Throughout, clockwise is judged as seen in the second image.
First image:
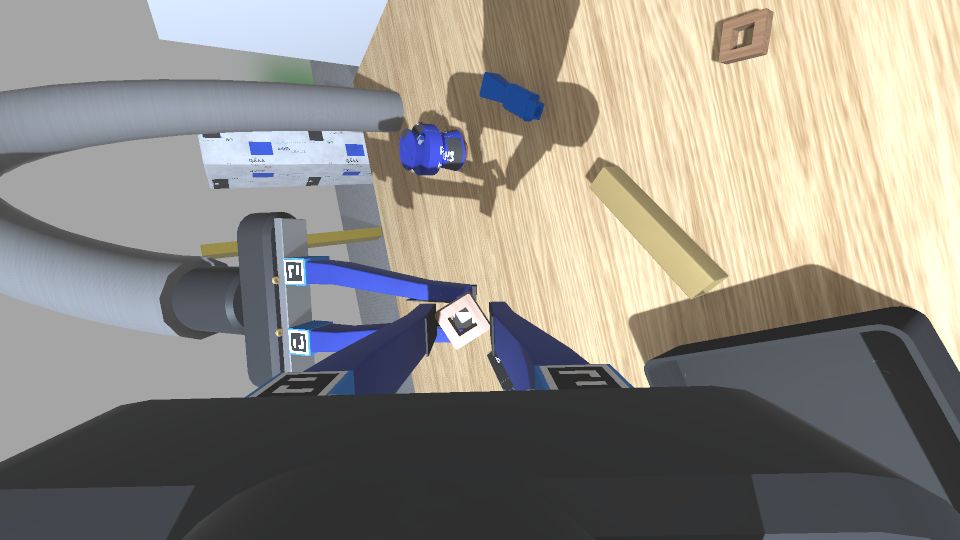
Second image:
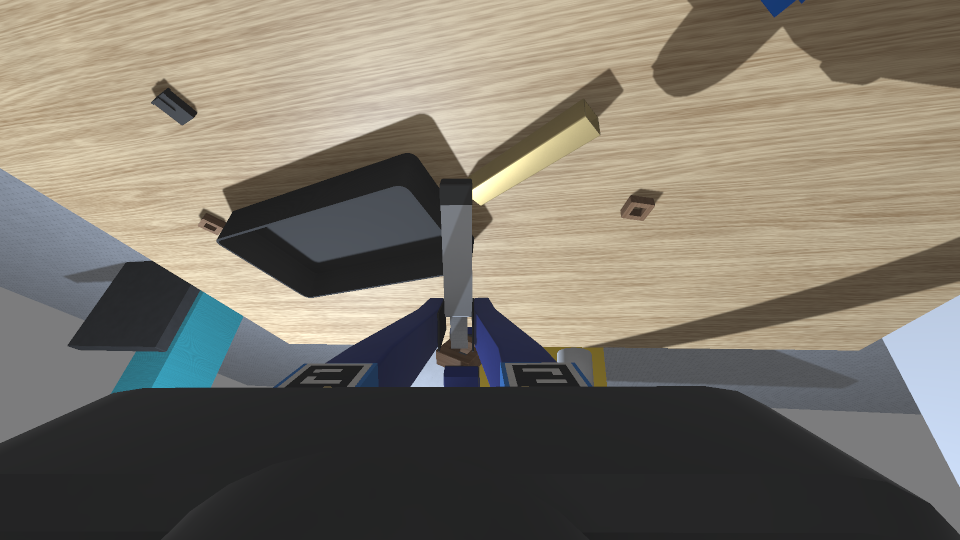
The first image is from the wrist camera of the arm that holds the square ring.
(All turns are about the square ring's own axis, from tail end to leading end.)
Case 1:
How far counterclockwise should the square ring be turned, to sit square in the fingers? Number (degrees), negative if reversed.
31
